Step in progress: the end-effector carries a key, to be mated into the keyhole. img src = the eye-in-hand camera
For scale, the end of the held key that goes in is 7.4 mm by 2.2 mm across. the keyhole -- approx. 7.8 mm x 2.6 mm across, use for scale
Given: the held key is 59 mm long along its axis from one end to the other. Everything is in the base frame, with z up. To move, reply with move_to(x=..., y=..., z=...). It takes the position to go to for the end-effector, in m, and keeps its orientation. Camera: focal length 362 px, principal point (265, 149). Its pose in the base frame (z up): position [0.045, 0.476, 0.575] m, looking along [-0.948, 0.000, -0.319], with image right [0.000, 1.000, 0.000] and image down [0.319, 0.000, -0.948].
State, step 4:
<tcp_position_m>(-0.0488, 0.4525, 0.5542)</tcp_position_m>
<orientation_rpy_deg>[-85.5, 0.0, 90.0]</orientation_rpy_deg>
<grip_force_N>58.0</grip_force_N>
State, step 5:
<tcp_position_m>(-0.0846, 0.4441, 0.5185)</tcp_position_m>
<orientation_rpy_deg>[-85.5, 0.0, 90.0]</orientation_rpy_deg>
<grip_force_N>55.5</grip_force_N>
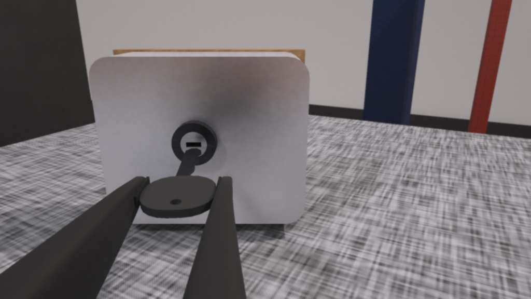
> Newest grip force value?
55.5 N

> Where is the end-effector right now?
(-0.0846, 0.4441, 0.5185)

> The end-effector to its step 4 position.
move_to(x=-0.0488, y=0.4525, z=0.5542)

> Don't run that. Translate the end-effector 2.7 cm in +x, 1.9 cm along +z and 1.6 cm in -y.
move_to(x=-0.0576, y=0.4281, z=0.5375)

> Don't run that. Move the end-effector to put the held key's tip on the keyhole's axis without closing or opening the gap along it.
move_to(x=-0.0846, y=0.4419, z=0.5183)
